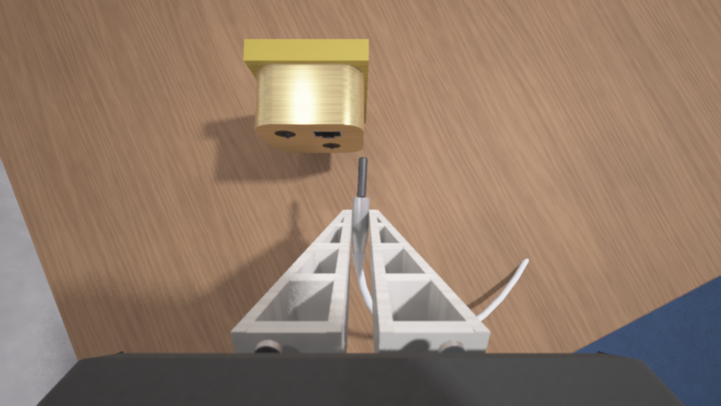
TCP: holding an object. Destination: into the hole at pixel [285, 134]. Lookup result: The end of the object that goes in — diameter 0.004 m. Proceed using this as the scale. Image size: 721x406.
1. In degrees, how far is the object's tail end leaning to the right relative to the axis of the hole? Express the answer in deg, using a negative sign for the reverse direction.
-2
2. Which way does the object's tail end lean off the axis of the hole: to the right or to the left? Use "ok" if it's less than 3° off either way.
ok
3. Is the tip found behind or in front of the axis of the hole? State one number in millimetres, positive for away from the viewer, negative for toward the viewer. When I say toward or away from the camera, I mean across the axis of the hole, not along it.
-12.0
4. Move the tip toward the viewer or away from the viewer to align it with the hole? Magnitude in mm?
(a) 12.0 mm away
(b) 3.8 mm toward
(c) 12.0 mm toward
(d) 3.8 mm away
a
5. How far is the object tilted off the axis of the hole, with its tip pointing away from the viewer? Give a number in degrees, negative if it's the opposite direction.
-8
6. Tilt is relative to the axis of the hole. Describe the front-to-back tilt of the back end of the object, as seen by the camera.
Leaning away from the camera
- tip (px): (363, 157)
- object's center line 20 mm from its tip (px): (361, 201)
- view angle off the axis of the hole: 72°
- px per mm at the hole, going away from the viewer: 0.7
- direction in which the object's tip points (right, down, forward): [0.05, -1.00, -0.04]
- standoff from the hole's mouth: 13.3 mm
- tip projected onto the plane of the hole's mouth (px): (363, 128)
